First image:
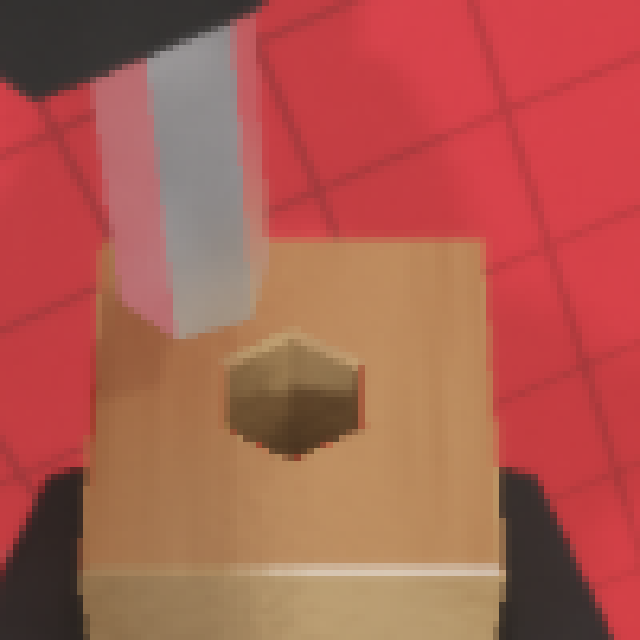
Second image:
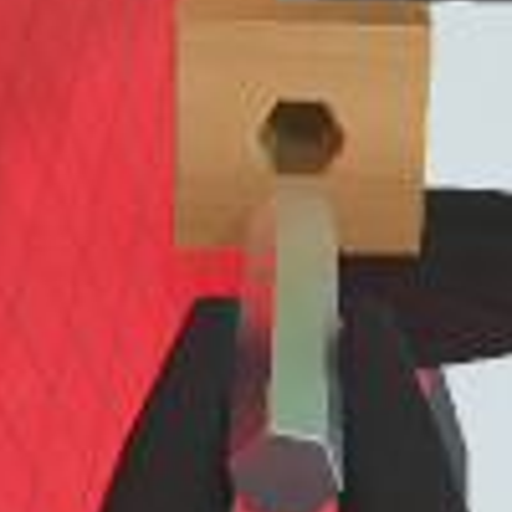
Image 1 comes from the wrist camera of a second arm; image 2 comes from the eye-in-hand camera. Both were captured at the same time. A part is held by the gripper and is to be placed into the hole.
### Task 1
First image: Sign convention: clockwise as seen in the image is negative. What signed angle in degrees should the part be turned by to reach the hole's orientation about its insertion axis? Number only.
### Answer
11.9
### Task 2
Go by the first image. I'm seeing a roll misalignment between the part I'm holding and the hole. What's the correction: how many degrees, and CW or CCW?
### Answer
11.9° CCW
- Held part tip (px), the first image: (195, 283)
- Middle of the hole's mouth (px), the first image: (291, 393)
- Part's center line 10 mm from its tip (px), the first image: (182, 147)
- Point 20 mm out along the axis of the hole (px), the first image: (291, 137)
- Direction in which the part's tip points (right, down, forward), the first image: [0.03, 0.54, 0.84]
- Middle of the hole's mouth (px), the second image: (299, 140)
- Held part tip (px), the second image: (293, 226)
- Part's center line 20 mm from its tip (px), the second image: (289, 327)
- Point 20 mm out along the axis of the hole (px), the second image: (298, 219)
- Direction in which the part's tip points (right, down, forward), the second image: [-0.01, -0.49, 0.87]
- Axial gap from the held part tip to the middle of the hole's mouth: 9 mm
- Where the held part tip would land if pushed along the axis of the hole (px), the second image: (293, 191)
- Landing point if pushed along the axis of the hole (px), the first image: (200, 388)
